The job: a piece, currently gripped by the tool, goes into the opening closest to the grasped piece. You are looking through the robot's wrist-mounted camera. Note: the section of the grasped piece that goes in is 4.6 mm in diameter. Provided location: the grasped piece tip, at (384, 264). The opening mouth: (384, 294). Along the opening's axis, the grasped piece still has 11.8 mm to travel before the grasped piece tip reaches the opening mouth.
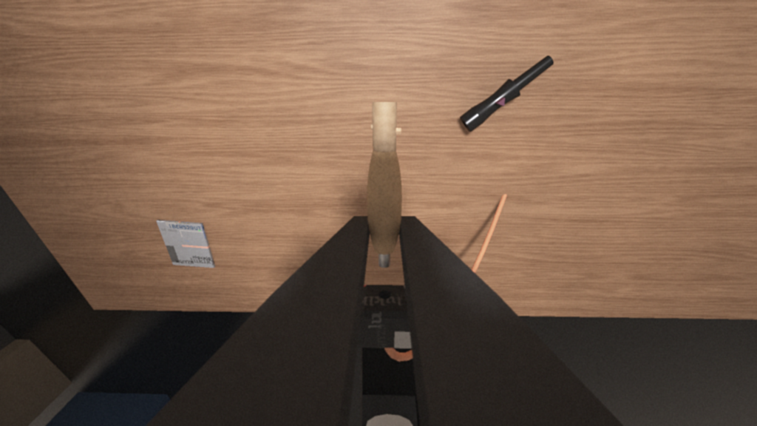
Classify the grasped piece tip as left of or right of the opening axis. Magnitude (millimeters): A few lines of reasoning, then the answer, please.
Tip at (384, 264), opening at (384, 294)
Gap along the axis ≈ 11.8 mm
Pushed straight in, it lands at (384, 289)
Its miss has a component of 0.5 px left
Scale that way ≈ 2.52 px/mm
Offset = 0.5 / 2.52 = 0.2 mm
Answer: Left, 0.2 mm
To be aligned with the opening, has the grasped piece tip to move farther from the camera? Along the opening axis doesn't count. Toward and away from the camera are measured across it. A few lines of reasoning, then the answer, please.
Tip at (384, 264), opening at (384, 294)
Gap along the axis ≈ 11.8 mm
Pushed straight in, it lands at (384, 289)
Its miss has a component of 5.0 px farther from the camera
Scale that way ≈ 1.65 px/mm
Offset = 5.0 / 1.65 = 3.0 mm
Answer: No
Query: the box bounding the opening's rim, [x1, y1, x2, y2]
[378, 290, 391, 299]
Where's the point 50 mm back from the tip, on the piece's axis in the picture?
(384, 128)
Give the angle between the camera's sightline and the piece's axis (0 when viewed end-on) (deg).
57°
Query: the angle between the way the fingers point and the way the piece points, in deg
90°
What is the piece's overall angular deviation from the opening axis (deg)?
0°
